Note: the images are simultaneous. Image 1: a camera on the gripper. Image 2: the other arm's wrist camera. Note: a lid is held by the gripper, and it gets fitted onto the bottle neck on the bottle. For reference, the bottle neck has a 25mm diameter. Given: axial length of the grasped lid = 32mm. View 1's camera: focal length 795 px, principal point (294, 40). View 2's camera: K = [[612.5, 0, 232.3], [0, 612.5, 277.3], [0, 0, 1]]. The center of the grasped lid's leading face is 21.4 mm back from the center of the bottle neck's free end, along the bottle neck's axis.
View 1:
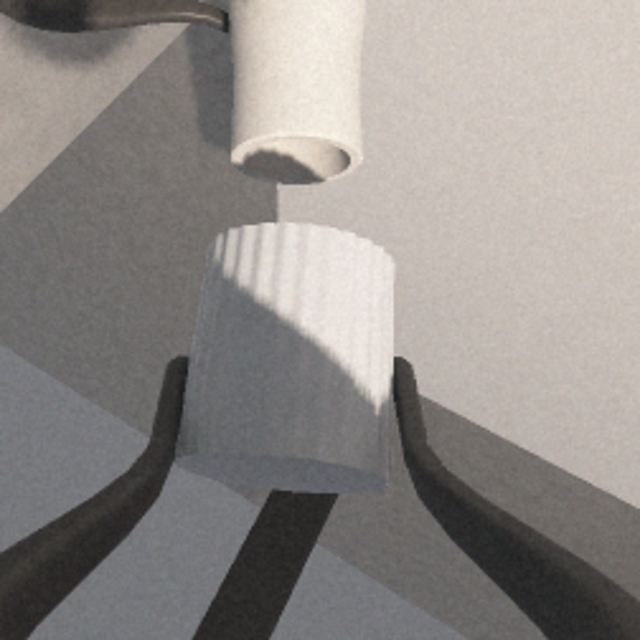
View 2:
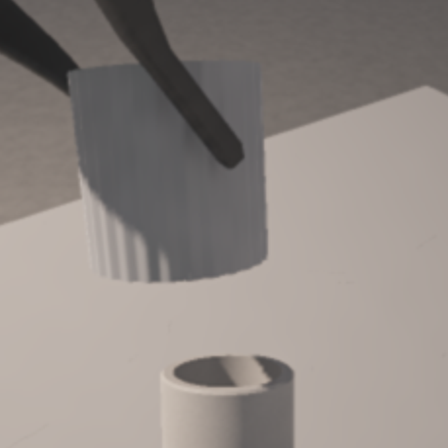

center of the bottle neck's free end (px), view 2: (227, 370)
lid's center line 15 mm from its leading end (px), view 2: (173, 172)
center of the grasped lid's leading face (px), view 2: (180, 258)
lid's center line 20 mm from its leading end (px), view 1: (289, 388)
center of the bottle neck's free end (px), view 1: (296, 161)
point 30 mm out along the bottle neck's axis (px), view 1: (296, 326)
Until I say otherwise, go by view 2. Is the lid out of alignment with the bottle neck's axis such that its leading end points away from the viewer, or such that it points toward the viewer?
away
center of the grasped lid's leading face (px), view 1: (300, 261)
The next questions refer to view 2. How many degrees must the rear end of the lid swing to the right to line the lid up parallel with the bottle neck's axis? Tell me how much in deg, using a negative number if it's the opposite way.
3
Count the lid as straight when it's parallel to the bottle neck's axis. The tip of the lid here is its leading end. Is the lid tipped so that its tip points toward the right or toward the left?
Its tip points toward the right.
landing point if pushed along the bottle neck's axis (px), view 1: (300, 142)
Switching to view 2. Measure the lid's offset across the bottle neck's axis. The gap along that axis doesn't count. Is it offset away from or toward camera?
Toward
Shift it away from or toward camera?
Away
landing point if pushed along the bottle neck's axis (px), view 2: (182, 376)
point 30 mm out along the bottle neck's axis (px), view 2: (225, 208)
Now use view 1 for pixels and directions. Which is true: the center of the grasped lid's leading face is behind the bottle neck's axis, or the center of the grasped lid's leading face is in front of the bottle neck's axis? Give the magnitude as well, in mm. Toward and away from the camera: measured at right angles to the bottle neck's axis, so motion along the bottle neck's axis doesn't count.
9 mm in front
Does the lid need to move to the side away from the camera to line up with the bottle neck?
Yes
